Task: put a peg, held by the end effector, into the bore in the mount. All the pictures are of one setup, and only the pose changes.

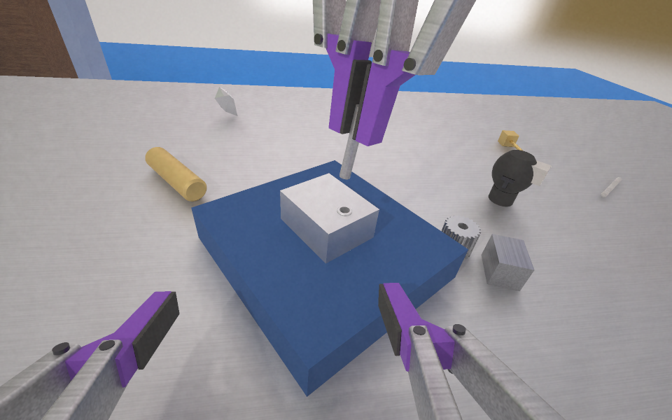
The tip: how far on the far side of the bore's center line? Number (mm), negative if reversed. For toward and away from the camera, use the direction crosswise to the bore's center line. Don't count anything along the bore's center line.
-2.9

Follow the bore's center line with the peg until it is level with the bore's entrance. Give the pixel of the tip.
(340, 212)

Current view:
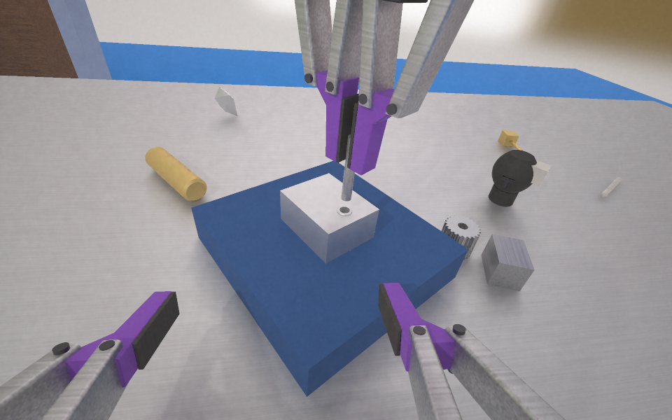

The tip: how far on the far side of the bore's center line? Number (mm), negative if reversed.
0.0

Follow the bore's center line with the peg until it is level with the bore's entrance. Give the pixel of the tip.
(344, 209)

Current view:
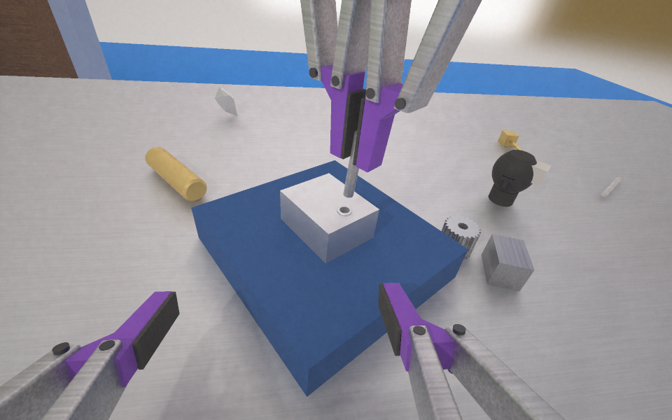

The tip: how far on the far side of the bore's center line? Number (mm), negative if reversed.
-0.8

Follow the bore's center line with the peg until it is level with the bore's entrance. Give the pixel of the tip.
(346, 210)

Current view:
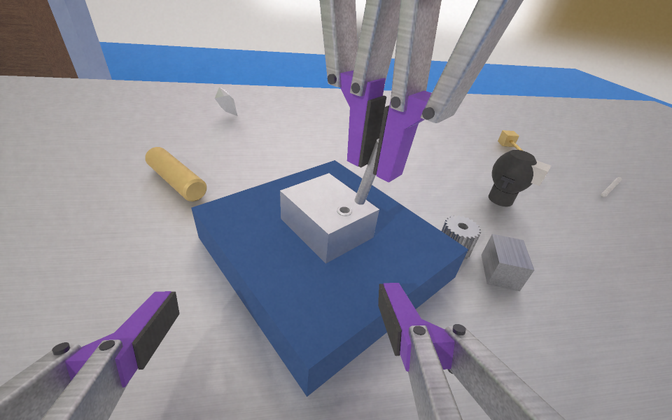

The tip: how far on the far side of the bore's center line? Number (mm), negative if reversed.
-5.9

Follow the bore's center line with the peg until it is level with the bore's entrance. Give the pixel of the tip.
(356, 217)

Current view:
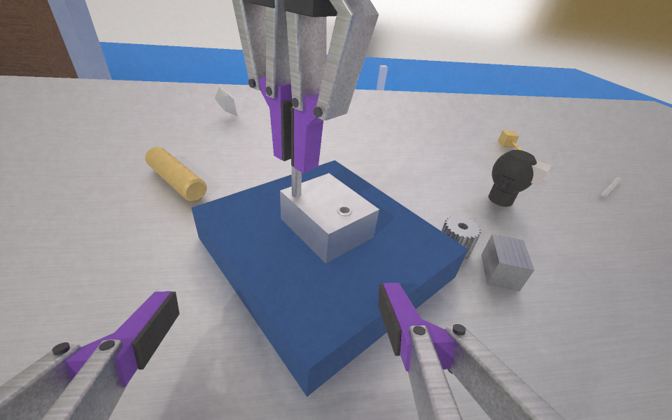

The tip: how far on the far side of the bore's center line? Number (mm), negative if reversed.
11.6

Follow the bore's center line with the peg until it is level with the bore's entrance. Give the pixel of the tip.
(296, 195)

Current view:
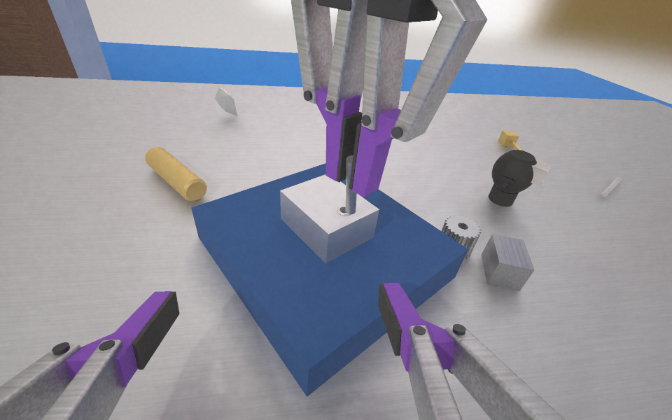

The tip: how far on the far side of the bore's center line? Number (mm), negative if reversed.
-7.0

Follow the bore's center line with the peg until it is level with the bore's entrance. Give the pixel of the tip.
(349, 217)

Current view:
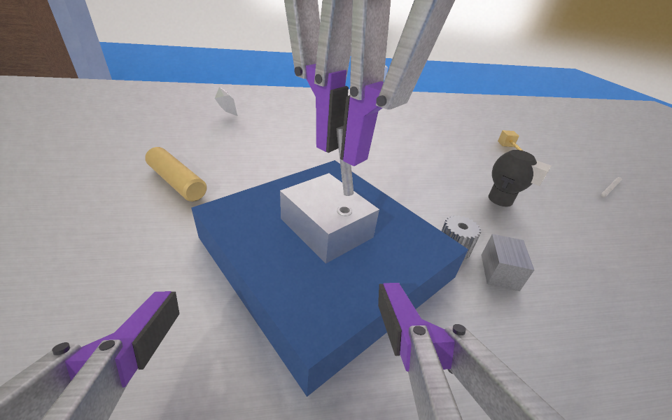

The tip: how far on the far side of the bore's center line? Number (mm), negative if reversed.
2.7

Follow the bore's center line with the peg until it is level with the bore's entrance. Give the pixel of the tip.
(346, 207)

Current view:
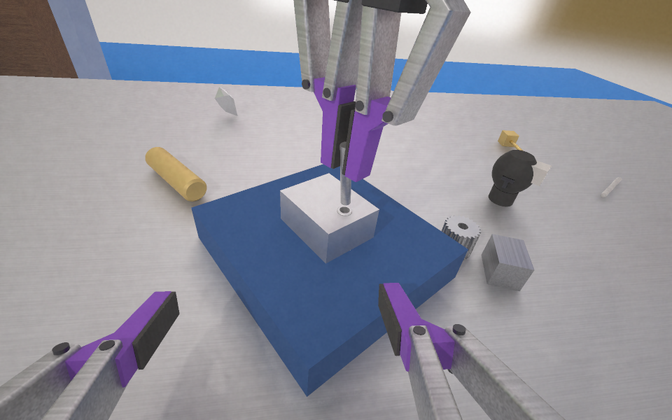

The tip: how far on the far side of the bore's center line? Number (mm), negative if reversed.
0.0

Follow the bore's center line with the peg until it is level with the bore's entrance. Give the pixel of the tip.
(344, 210)
